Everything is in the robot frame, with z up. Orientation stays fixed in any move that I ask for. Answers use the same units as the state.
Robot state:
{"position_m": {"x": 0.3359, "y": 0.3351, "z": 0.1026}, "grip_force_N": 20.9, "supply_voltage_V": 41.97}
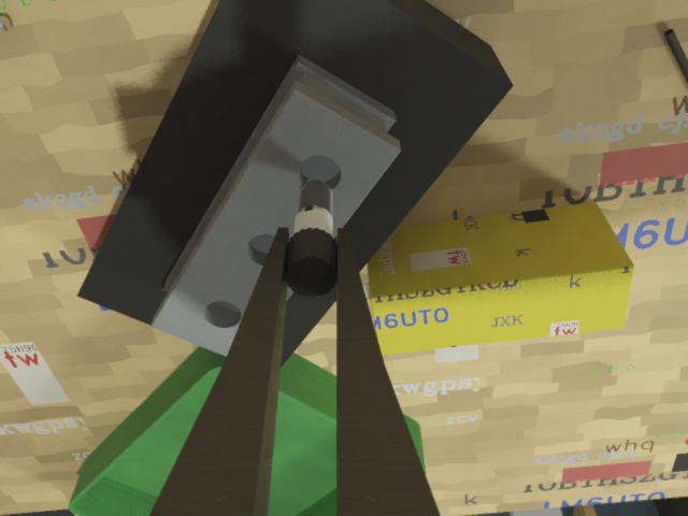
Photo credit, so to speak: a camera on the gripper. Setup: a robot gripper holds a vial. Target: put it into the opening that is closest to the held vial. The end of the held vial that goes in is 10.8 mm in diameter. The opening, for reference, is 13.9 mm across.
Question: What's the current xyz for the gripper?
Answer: {"x": 0.3359, "y": 0.3351, "z": 0.1026}
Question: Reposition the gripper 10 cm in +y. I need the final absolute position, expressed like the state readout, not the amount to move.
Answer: {"x": 0.3359, "y": 0.4351, "z": 0.1026}
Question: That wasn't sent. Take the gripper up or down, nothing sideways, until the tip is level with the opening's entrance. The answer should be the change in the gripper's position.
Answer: {"x": 0.0000, "y": 0.0000, "z": -0.0015}
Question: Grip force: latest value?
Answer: 20.9 N
